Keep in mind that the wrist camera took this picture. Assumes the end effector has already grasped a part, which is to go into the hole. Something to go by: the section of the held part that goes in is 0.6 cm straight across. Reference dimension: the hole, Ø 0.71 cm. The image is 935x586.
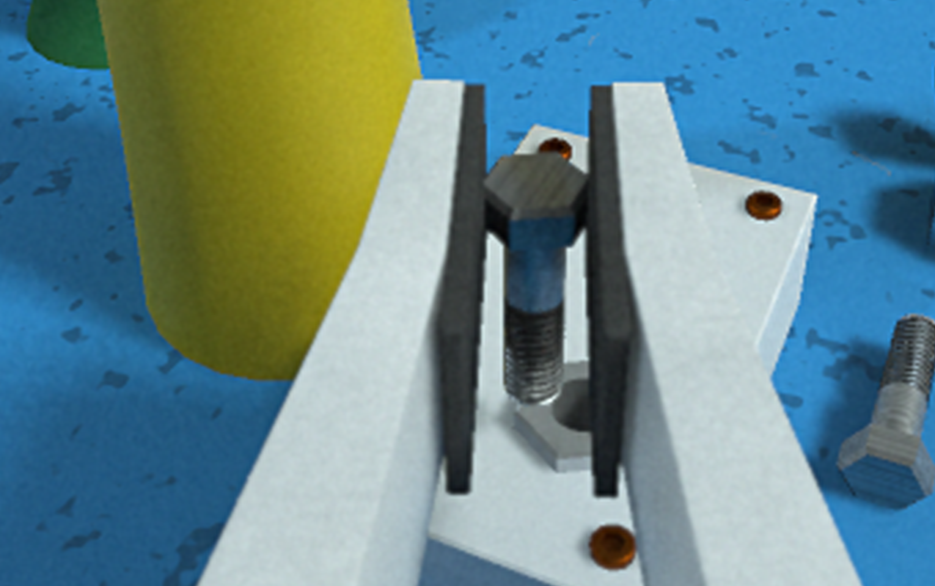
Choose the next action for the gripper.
Swing the part's back end 4 deg to the near side, pivoting on its tip. Move the part 0.51 cm right and 0.26 cm to the far side. Then guide it straight in.
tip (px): (532, 386)
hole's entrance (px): (583, 404)
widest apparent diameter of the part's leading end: 58 px
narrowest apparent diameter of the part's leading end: 41 px
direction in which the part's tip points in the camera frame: [0.01, 0.81, 0.58]
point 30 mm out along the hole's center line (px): (587, 184)

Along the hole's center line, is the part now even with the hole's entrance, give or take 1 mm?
no
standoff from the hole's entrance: 0.58 cm
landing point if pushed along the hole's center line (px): (533, 423)
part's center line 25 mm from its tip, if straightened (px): (529, 196)
